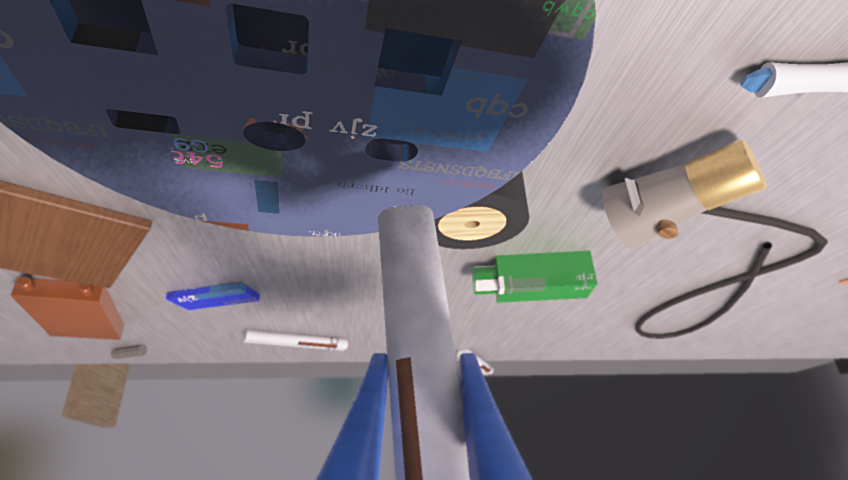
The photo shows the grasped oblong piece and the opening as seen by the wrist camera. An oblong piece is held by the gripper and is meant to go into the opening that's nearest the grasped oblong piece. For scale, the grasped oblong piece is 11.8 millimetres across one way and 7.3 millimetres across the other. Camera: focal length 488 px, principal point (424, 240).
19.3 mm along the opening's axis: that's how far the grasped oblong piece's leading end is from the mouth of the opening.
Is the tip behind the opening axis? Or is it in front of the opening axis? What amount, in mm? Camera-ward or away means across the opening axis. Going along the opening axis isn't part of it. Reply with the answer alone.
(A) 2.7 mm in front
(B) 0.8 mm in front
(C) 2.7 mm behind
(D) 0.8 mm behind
A

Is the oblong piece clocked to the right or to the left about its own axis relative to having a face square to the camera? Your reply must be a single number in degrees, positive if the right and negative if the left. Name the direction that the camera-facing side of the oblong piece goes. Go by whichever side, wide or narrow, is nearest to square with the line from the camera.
2

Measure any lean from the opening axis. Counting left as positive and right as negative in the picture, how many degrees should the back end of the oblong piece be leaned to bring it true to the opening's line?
4°

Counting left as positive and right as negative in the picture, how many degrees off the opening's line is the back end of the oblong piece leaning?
-4°

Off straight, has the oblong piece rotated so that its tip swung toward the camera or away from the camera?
Away from the camera

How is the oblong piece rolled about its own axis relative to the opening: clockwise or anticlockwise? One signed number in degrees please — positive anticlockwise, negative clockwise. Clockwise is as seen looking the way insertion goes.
13

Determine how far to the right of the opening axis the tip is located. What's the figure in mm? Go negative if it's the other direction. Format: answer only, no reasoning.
2.8

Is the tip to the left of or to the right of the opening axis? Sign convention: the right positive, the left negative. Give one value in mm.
2.8
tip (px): (405, 215)
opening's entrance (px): (391, 150)
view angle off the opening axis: 52°
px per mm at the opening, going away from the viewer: 2.6
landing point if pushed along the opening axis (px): (403, 142)
